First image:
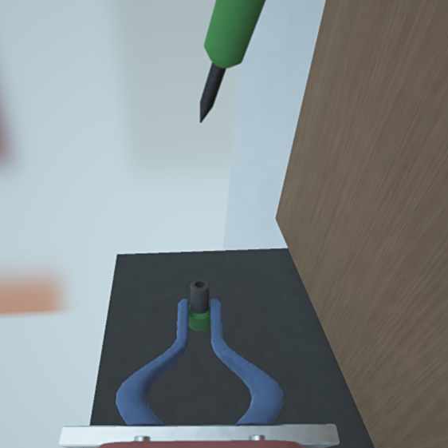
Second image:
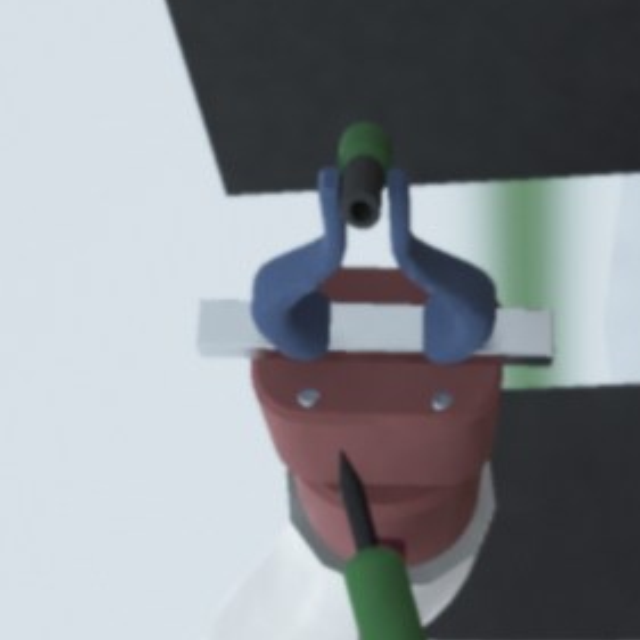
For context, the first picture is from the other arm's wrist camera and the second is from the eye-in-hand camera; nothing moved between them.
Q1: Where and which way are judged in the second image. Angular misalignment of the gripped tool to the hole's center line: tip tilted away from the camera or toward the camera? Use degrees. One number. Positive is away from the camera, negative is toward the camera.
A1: -22
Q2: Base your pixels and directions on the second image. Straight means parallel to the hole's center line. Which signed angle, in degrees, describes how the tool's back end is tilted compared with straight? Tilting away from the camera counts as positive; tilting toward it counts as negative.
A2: +22°
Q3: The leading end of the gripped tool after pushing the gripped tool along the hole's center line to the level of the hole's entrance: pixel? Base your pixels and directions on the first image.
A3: [200, 288]
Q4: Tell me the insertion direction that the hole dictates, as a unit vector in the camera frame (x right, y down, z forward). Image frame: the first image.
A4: [-0.01, 0.80, 0.60]
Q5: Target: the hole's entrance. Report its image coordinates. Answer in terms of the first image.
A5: [199, 284]
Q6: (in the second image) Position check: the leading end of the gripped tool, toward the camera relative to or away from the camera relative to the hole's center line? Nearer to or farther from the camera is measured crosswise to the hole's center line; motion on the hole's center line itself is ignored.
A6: away
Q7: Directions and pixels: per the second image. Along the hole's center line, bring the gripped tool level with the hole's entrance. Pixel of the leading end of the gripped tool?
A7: [362, 224]
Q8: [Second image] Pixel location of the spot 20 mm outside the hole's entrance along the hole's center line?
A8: [354, 274]
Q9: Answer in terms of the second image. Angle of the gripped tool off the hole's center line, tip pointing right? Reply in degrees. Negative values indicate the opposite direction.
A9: -20
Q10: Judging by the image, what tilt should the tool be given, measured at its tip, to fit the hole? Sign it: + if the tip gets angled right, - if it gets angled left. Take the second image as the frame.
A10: 20°
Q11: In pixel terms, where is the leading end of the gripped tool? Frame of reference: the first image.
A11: [200, 122]
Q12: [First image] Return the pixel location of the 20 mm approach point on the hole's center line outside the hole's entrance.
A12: [199, 243]
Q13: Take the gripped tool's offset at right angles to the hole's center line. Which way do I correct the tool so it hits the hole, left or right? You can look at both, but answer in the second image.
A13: left
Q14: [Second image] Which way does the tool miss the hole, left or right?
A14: right
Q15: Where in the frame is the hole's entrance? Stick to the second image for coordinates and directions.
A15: [360, 211]
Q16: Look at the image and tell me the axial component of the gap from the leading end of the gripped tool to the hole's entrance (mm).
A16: 62.4
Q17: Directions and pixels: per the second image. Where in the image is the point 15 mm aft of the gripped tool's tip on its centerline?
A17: [365, 539]
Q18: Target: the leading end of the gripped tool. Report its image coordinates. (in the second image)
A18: [341, 451]
